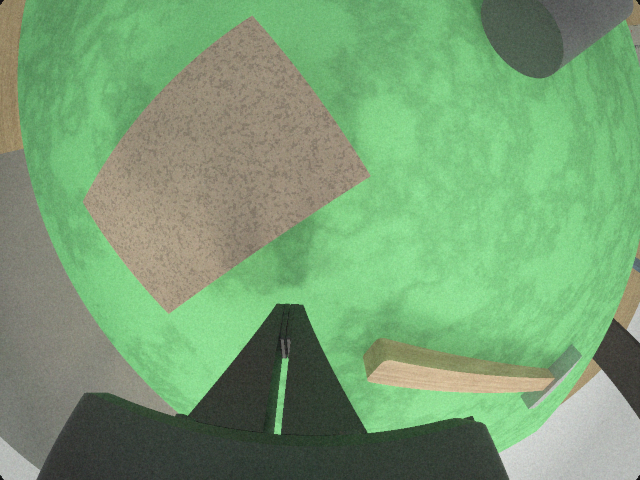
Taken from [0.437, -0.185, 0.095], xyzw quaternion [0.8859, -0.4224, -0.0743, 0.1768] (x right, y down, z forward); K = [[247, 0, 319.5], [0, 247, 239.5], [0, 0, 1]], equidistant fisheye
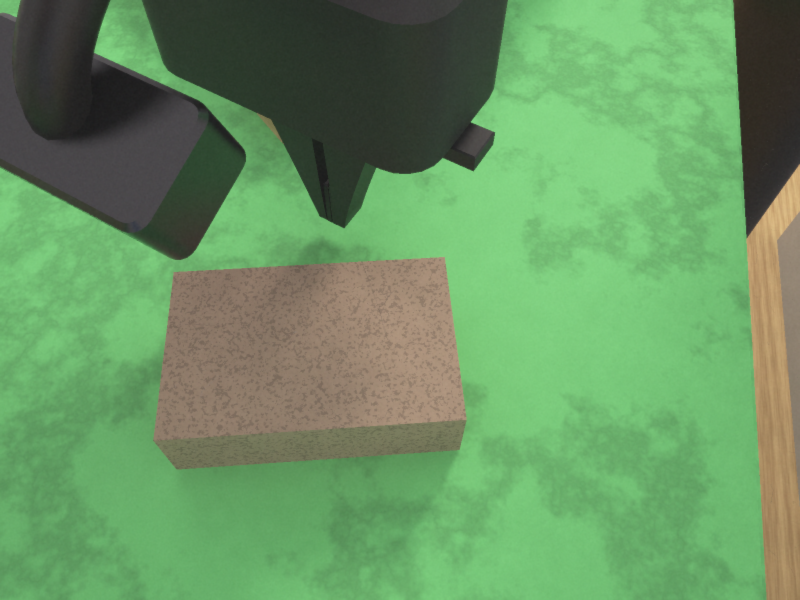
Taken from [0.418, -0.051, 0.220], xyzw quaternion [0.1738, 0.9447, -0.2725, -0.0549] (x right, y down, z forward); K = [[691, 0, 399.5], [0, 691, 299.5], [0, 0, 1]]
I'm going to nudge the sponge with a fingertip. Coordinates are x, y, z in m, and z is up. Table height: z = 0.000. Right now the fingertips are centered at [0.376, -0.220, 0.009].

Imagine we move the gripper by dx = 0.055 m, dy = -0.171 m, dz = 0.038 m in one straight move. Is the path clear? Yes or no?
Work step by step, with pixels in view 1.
Path of the gripper's tip: [290, 313] to [542, 392]
Height above the table: 0.009 m to 0.047 m
Nothing is in the way.
Answer: Yes
